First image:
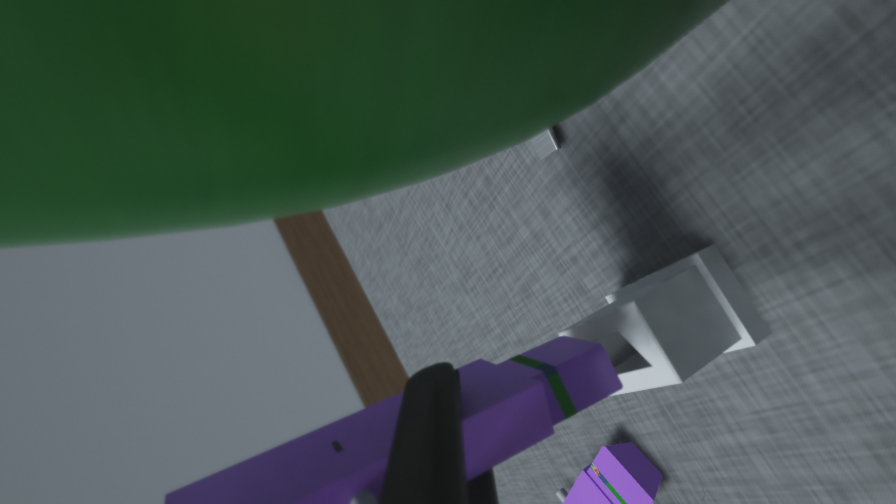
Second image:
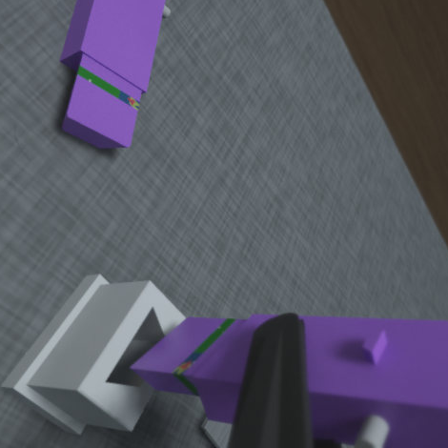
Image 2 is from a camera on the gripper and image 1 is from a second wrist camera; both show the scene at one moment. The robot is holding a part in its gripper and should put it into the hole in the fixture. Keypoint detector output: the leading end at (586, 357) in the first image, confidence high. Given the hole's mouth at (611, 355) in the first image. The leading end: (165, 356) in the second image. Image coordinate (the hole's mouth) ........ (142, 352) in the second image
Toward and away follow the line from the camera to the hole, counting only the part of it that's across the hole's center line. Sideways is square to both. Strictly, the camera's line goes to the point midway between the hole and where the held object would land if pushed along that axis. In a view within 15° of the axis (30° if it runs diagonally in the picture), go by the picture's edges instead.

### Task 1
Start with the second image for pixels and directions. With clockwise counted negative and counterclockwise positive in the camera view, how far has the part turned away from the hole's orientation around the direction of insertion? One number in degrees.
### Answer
-22°
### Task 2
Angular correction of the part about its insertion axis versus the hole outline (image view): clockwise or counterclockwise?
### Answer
counterclockwise
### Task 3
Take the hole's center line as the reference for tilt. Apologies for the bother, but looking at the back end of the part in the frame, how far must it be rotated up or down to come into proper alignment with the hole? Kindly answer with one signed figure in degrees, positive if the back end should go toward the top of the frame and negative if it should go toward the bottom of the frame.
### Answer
+2°
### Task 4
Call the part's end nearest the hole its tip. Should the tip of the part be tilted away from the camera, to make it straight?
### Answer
Yes
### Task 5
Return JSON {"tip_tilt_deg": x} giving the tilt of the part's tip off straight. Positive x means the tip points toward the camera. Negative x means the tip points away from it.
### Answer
{"tip_tilt_deg": 4}
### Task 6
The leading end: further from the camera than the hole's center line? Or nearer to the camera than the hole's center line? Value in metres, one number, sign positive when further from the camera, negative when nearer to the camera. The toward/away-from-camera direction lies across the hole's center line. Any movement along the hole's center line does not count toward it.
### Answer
+0.002
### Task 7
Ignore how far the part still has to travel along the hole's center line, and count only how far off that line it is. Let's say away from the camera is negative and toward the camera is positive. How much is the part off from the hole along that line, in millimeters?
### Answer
-2 mm
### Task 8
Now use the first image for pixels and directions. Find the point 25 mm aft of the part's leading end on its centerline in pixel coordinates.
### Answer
(491, 403)
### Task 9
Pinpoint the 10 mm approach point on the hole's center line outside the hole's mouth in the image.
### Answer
(578, 376)
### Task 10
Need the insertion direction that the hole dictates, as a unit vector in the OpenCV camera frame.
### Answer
[0.83, -0.35, 0.44]
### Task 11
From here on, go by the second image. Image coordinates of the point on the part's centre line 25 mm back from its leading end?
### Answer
(253, 365)
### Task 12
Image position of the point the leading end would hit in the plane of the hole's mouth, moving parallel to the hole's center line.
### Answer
(149, 355)
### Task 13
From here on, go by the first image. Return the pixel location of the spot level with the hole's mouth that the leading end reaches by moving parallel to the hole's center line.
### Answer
(604, 346)
